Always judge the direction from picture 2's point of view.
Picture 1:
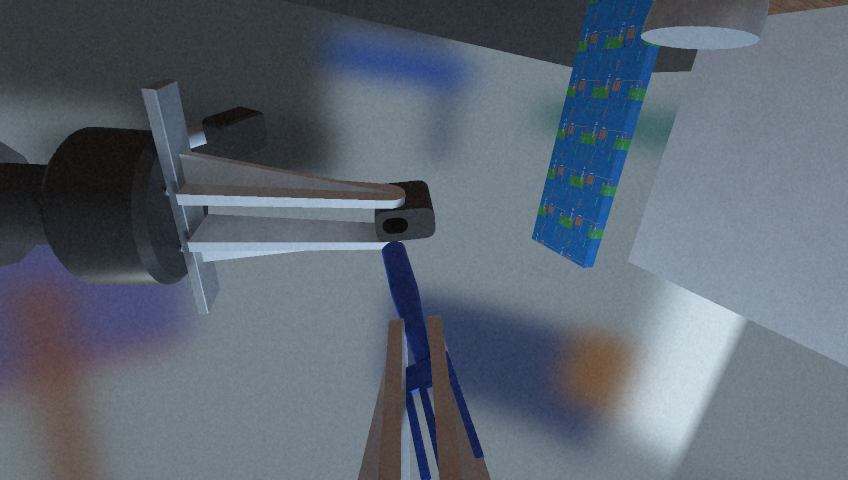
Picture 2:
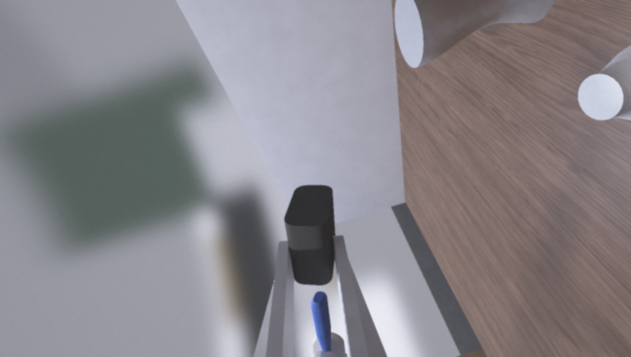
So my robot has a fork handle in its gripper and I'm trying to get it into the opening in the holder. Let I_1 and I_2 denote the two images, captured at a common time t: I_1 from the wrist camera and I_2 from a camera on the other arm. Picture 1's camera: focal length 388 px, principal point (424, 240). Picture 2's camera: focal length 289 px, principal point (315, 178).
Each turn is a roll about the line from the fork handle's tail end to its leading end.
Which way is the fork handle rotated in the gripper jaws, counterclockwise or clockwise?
Clockwise
